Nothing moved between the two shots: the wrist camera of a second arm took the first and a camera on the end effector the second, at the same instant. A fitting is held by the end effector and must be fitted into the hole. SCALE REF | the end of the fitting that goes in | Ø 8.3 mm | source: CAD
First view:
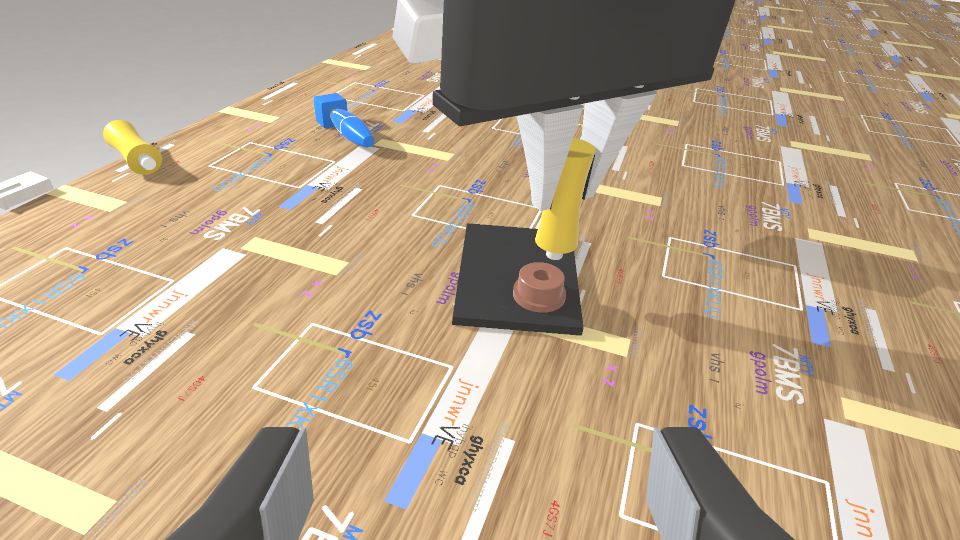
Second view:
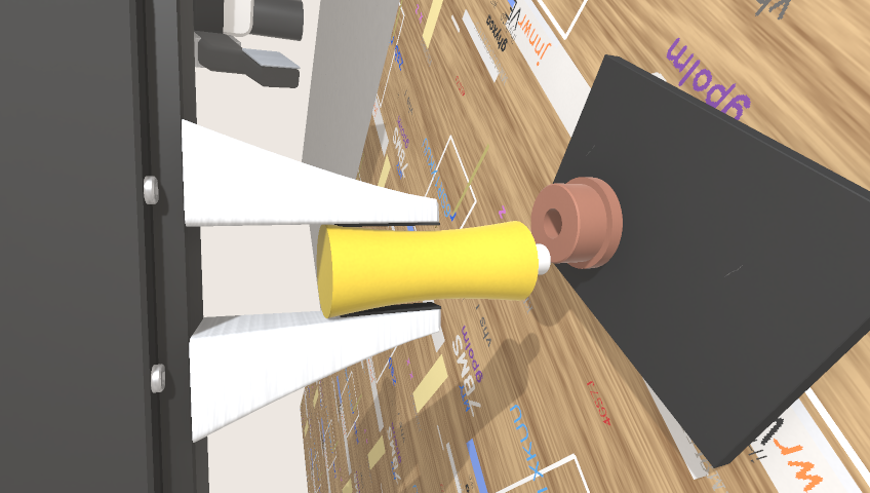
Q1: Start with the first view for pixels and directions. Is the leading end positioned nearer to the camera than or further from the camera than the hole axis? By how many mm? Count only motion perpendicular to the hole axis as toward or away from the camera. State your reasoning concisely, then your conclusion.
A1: The first view: leading end at (554, 255), hole at (542, 275)
The second view: leading end at (541, 259), hole at (552, 223)
Let g be the gap along the axis, d the offset away from the first view's camera, and s the offset to the right in the first view
s ≈ 4.5 mm
In the first view it looks 10.6 mm out along the axis: 0.81 g + 0.59 d - 0.01 s = 10.6
In the second view it looks 2.9 mm out along the axis: 0.8 g - 0.44 d + 0.41 s = 2.9
Solving: g = 6.4 mm, d = 9.2 mm
Answer: 9.2 mm further

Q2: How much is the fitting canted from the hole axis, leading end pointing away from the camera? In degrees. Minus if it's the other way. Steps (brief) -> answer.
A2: If it were straight, the fitting would be seen about 56° from end-on
It's seen about 56° from end-on
Its rear end leans 56 - 56 = 0°
Answer: 0

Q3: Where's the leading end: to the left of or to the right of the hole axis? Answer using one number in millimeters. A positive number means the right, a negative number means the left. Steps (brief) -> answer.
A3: Leading end at (554, 255), hole at (542, 275)
Gap along the axis ≈ 6.4 mm
Pushed straight in, it lands at (552, 265)
Its miss has a component of 9.1 px to the right
Scale that way ≈ 2.01 px/mm
Offset = 9.1 / 2.01 = 4.5 mm
Answer: 4.5
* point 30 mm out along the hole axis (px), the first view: (549, 223)
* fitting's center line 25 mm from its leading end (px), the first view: (561, 212)
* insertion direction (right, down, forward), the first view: [-0.06, 0.80, 0.59]
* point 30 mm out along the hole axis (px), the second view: (456, 225)
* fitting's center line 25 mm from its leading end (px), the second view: (458, 263)
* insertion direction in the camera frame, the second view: [0.92, -0.03, 0.40]
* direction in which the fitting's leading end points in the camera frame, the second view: [0.92, -0.03, 0.40]
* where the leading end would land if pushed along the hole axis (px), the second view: (561, 258)

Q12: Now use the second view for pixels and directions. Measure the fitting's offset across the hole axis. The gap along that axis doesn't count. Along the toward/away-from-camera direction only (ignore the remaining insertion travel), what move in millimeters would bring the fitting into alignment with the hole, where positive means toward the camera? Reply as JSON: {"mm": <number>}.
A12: {"mm": -3.3}
